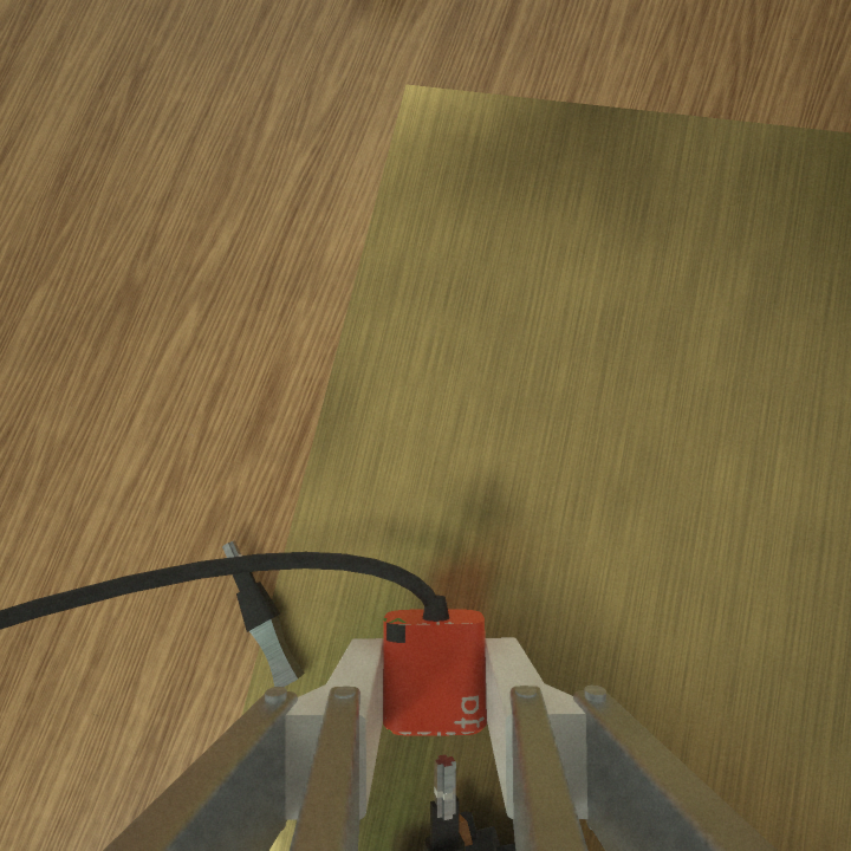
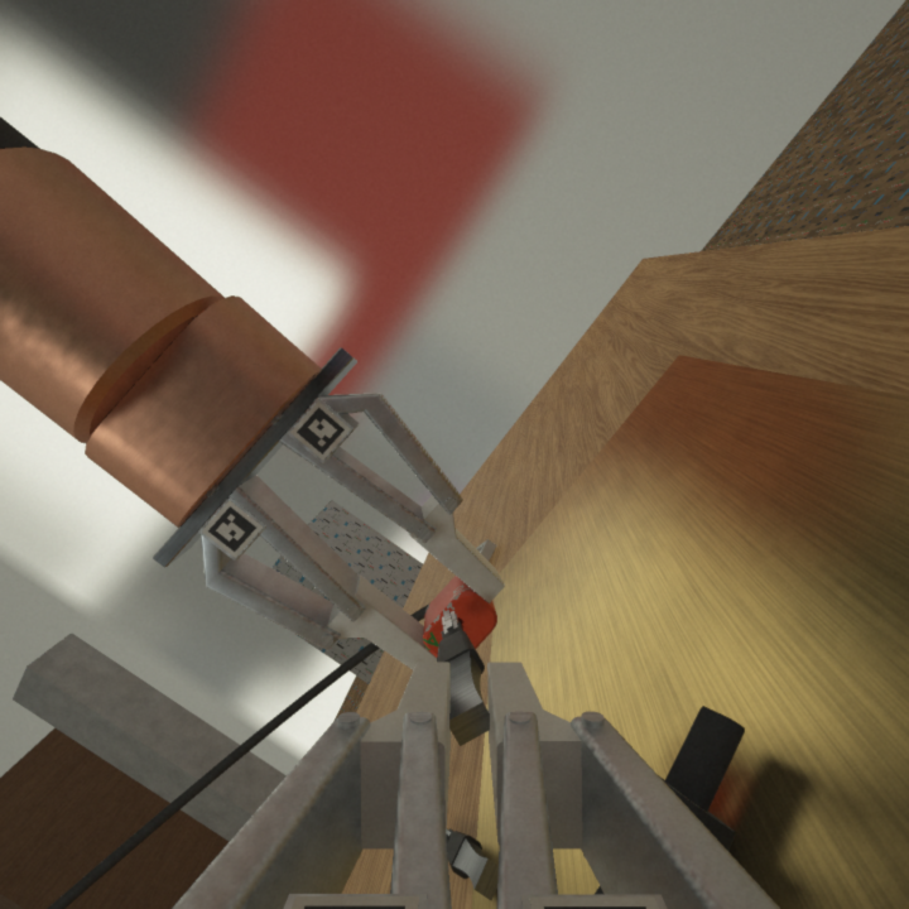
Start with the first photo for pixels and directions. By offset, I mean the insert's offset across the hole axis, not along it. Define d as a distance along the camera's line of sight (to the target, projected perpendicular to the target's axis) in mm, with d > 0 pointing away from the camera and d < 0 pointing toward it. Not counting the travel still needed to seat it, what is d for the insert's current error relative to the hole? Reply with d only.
-6
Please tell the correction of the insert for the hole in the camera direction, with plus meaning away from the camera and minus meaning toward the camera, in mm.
+6 mm
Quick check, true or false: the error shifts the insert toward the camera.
True
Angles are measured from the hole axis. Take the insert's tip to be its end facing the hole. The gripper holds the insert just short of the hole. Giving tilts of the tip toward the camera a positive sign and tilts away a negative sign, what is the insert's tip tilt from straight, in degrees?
+6°
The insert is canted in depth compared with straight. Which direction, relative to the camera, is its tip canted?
Toward the camera
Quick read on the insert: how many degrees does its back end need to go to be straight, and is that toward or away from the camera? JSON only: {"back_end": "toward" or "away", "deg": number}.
{"back_end": "toward", "deg": 6}
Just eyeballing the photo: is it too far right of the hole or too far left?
It's too far right.
